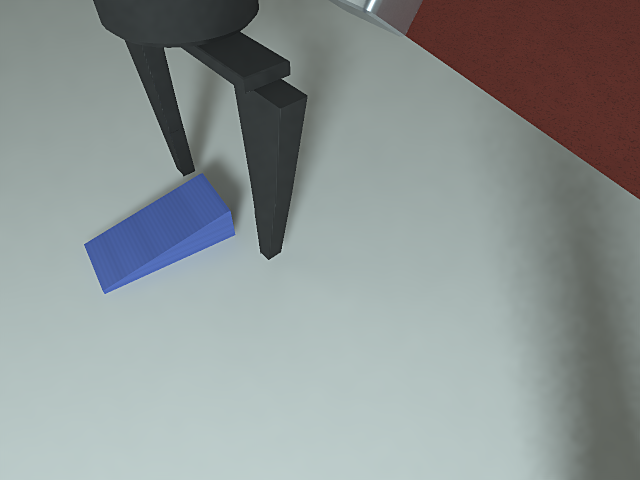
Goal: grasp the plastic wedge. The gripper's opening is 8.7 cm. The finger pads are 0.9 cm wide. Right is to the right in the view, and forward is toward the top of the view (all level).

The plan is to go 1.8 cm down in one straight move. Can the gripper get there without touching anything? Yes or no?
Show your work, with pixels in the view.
Path of the gripper's tip: (225, 208) to (229, 227)
Height above the table: 0.6 cm to -1.2 cm
After 0.6 cm, a finger hits the table at (261, 260).
Answer: No
